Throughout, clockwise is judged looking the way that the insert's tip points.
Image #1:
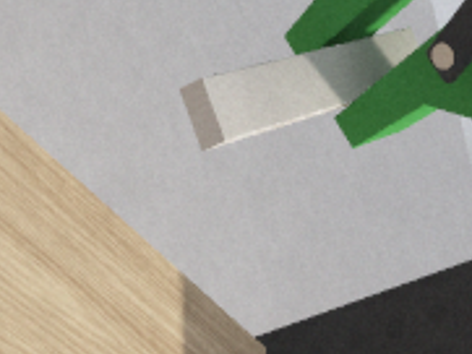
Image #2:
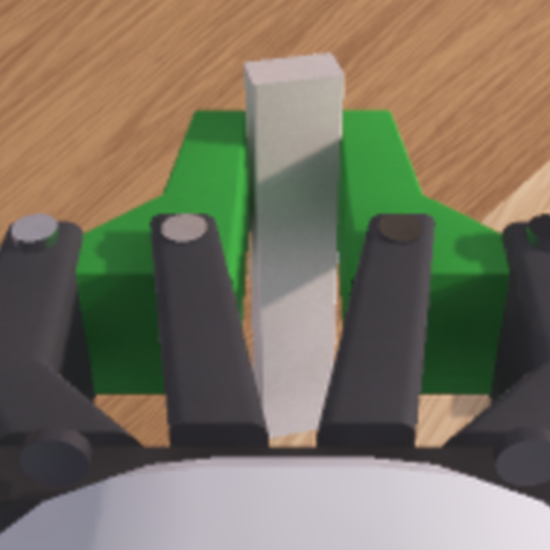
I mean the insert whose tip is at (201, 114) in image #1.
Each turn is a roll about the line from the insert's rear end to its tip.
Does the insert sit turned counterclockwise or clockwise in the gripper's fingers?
Counterclockwise
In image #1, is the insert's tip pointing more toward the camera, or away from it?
Toward
